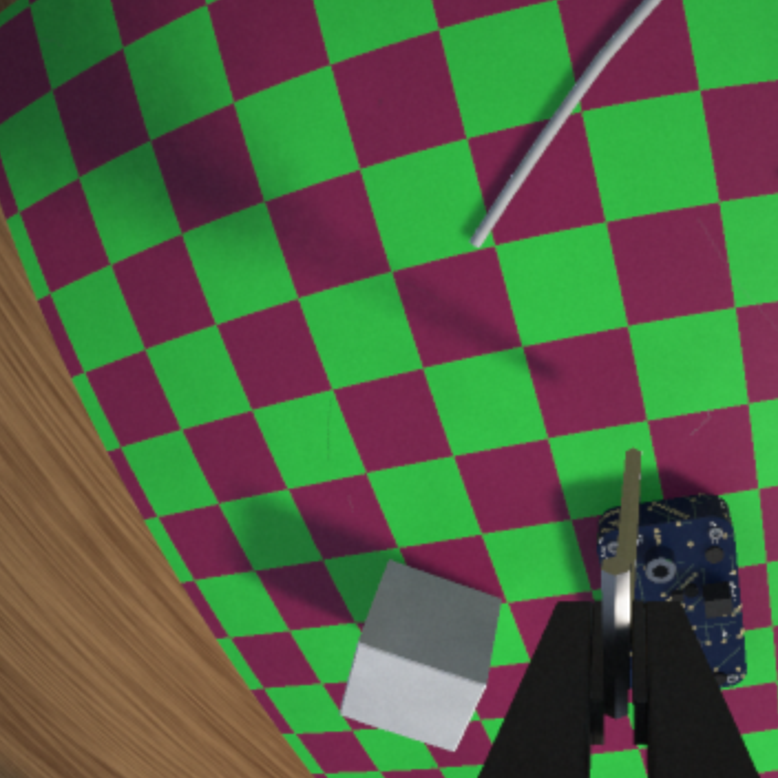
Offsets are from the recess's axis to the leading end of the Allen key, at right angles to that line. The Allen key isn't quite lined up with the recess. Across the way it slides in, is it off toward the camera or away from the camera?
toward
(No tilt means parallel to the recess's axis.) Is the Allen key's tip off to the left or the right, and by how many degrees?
The right, 3°
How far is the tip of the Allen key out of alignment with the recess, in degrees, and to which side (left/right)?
3 degrees, right
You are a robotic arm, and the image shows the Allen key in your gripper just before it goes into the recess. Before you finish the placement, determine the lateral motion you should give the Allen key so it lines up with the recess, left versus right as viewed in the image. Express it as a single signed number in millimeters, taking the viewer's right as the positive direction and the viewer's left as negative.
+5.6 mm
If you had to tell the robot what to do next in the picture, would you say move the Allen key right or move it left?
I'd say move it right.
